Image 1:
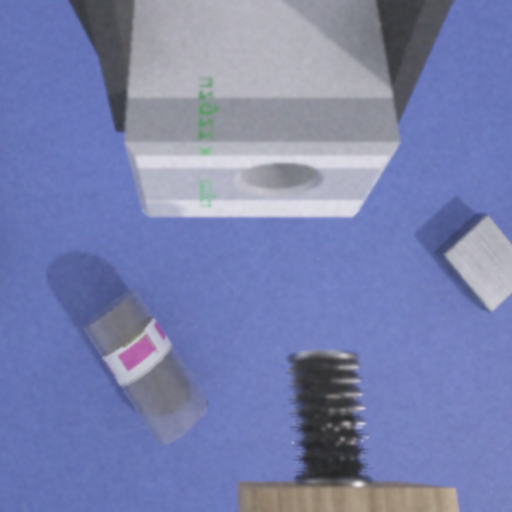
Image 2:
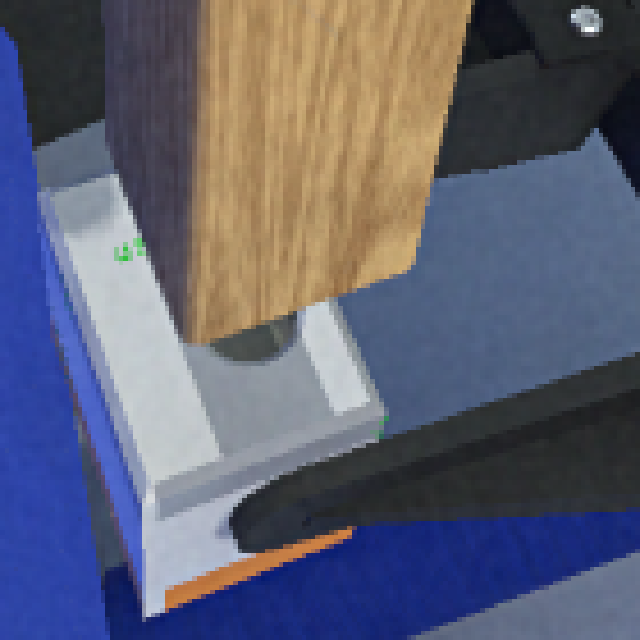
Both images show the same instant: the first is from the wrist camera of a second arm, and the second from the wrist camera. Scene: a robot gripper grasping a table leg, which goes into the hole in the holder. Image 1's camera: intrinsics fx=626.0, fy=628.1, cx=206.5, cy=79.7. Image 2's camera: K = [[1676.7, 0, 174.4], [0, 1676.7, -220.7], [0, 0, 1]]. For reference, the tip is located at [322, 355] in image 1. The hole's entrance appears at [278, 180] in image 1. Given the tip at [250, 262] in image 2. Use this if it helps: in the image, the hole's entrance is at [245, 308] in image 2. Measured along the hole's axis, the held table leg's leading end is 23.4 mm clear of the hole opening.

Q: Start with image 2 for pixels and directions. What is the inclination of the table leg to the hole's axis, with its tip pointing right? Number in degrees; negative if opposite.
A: 0
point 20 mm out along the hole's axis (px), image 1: [287, 323]

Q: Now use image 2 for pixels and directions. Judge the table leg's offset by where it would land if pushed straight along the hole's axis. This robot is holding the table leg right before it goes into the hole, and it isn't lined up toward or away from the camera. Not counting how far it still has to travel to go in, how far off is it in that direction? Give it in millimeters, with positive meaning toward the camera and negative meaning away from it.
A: +5.2 mm

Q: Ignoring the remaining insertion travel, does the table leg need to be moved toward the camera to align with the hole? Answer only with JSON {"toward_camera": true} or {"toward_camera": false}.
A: {"toward_camera": false}
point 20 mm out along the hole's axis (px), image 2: [253, 228]
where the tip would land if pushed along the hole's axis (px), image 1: [307, 186]
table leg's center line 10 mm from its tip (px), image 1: [330, 443]
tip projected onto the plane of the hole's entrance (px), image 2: [241, 353]

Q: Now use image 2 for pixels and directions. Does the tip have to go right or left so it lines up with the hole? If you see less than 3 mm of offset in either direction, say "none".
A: none

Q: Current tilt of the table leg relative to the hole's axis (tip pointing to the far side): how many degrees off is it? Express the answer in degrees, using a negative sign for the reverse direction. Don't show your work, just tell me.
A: 0

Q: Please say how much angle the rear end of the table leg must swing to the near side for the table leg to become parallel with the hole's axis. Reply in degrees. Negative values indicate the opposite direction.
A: 0
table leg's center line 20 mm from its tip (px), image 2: [259, 167]

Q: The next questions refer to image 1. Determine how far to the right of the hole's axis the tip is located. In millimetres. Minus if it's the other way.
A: 4.2

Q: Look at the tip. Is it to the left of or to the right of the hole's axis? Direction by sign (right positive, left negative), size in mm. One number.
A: 4.2
